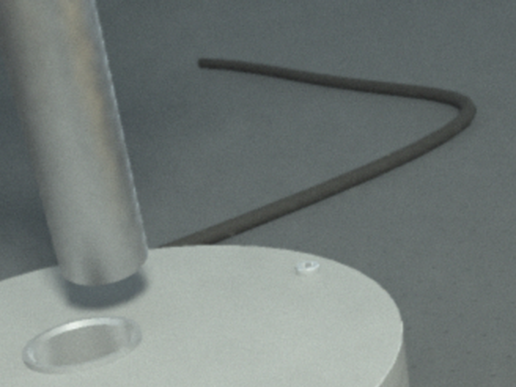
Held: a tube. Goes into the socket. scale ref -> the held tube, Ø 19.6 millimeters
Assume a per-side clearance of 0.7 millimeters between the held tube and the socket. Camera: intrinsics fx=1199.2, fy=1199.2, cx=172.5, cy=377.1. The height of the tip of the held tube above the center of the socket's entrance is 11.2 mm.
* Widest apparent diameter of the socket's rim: 100 px
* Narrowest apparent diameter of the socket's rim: 37 px

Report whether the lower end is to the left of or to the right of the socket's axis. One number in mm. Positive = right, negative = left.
8.6

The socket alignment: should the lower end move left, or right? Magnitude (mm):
8.6 mm left

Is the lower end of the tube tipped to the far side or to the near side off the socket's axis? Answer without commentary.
Far side

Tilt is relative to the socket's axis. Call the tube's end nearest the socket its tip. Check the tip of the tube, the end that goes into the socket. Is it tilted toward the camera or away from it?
Away from it

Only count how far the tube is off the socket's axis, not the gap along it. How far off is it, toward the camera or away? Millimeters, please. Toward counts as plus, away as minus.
-15.5 mm

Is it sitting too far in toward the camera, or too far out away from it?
Too far out away from it
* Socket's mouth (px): x=81, y=340
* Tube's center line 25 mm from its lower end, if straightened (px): x=79, y=147
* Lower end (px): x=104, y=259
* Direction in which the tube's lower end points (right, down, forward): [0.17, 0.77, 0.62]
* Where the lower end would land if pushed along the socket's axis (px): x=114, y=306
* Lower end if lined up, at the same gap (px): x=69, y=291
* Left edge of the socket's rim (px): x=32, y=351
